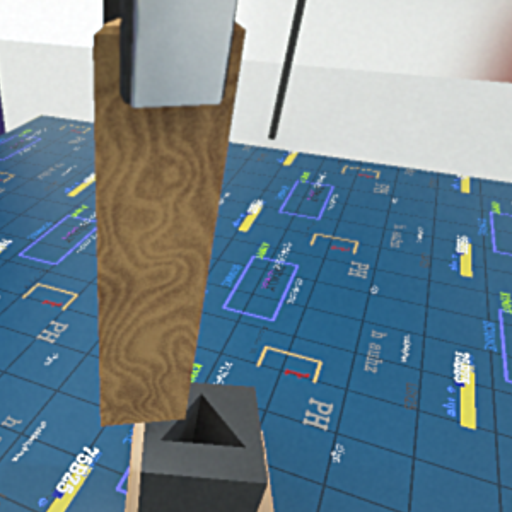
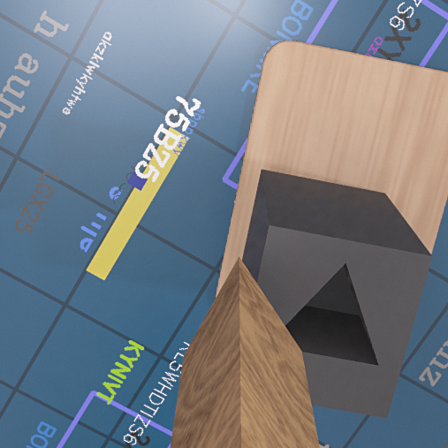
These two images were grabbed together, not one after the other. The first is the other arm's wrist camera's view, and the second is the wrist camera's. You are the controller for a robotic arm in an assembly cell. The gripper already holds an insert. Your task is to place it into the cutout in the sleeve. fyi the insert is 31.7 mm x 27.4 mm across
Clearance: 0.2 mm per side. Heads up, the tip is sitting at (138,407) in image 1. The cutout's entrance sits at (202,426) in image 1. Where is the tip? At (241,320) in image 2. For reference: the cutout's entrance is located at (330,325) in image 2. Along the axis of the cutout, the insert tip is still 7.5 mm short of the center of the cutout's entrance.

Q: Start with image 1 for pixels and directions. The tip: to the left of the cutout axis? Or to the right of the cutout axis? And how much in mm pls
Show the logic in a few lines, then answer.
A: Tip at (138,407), cutout at (202,426)
Gap along the axis ≈ 7.5 mm
Pushed straight in, it lands at (138,420)
Its miss has a component of 64.3 px left
Scale that way ≈ 2.56 px/mm
Offset = 64.3 / 2.56 = 25.1 mm
So: 25.1 mm left

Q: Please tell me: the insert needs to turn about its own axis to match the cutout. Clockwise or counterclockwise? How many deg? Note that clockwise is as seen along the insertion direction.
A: 13° clockwise

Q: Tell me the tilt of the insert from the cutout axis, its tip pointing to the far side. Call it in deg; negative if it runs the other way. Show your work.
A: If it were straight, the insert would be seen about 45° from end-on
It's seen about 45° from end-on
Its rear end leans 45 - 45 = 0°
So: 0

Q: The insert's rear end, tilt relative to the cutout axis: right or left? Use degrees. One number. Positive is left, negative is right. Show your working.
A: Tip at (138,407)
50 mm back along its center line: (145,295)
If it were straight, that would be at (145,295)
The difference has a component of 0.0 px right
At about 3.2 px/mm, that's 0.0 / 3.2 = 0.0 mm
Its rear end leans asin(0.0 / 50) = 0° that way
So: 0
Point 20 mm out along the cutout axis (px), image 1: (209,388)
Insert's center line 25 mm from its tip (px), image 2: (242,363)
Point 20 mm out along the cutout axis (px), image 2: (339,357)
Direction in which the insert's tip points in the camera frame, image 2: [0.00, -0.27, 0.96]
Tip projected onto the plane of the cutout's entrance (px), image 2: (241,309)

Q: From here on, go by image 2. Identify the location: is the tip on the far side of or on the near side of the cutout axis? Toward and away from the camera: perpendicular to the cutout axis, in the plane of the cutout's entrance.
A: Near side

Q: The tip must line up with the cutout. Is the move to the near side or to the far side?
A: Far side

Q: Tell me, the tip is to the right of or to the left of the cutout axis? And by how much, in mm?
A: 23.6 mm left

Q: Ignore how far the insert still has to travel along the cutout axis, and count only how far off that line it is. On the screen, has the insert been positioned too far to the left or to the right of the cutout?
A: It has been positioned too far to the left.
